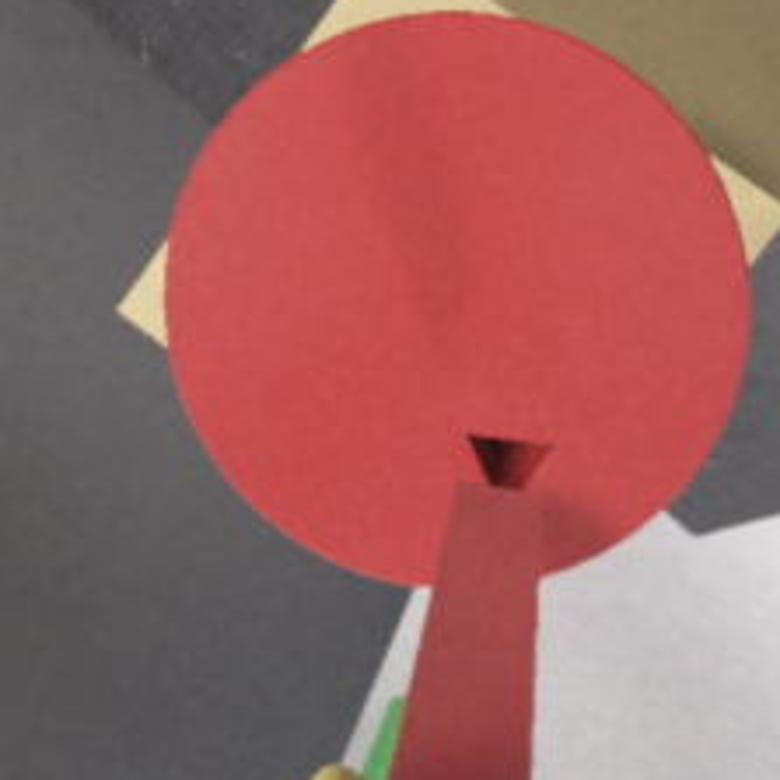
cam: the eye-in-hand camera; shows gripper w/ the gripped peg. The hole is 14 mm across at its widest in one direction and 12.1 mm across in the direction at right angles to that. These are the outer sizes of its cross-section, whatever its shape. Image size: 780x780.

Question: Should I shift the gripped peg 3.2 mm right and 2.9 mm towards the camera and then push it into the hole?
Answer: Not yet. Swing the gripped peg's back end 8.9° right, pivoting on its tip. Then make that move, and guide it straight in.
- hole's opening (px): (508, 465)
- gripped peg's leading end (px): (496, 510)
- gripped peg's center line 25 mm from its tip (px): (483, 611)
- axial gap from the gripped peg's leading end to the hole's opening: 8.3 mm
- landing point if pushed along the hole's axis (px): (492, 486)
